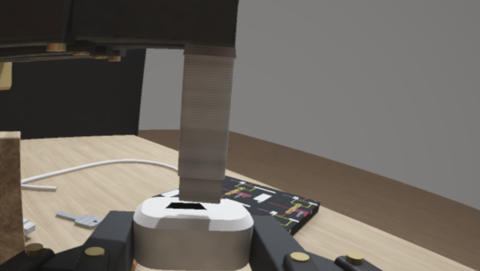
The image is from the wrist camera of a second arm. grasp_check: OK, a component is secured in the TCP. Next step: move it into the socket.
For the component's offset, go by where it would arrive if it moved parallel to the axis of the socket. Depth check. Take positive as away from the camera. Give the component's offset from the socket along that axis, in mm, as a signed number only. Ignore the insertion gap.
-7.5
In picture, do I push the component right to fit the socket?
No
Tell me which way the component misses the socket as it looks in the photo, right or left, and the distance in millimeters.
Right, 4.1 millimeters
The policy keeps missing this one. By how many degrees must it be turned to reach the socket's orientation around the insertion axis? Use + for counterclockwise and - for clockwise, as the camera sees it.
6.3°
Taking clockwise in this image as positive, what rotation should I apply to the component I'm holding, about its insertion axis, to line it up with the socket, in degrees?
-6.3°
